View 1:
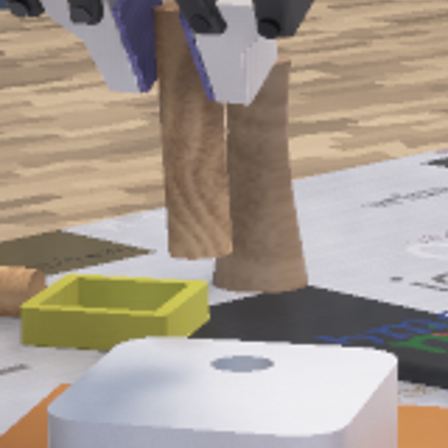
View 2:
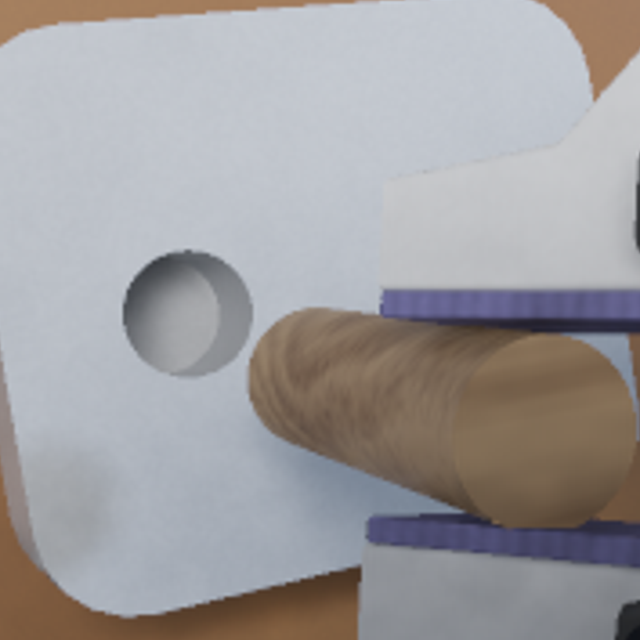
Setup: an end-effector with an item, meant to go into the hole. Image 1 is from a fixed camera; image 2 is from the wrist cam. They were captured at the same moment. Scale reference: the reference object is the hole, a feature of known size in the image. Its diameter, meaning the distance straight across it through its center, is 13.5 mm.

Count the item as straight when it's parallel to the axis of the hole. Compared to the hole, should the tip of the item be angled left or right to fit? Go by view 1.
Left.
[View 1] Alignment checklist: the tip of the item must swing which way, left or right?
left
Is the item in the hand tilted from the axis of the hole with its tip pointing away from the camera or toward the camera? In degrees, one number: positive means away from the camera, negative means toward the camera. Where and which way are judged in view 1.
-1.1
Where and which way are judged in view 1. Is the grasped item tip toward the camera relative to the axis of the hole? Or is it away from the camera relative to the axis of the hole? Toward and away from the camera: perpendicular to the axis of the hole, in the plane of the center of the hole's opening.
Toward
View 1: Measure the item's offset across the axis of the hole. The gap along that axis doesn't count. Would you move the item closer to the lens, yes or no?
No
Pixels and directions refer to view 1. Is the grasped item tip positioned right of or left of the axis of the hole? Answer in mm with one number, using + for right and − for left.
-8.3
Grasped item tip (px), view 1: [200, 253]
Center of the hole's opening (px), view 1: [242, 363]
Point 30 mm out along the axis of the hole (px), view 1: [239, 227]
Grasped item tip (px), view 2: [317, 377]
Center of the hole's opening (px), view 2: [189, 314]
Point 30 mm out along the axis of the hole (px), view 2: [262, 311]
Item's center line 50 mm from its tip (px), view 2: [530, 430]
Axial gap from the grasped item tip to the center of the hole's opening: 25.3 mm
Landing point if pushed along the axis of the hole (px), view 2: [250, 371]
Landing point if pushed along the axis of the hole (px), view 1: [202, 368]
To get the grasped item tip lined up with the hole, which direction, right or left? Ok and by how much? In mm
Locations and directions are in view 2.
Left, 6.5 mm
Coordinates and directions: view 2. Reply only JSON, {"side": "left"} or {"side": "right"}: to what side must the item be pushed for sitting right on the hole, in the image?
{"side": "left"}
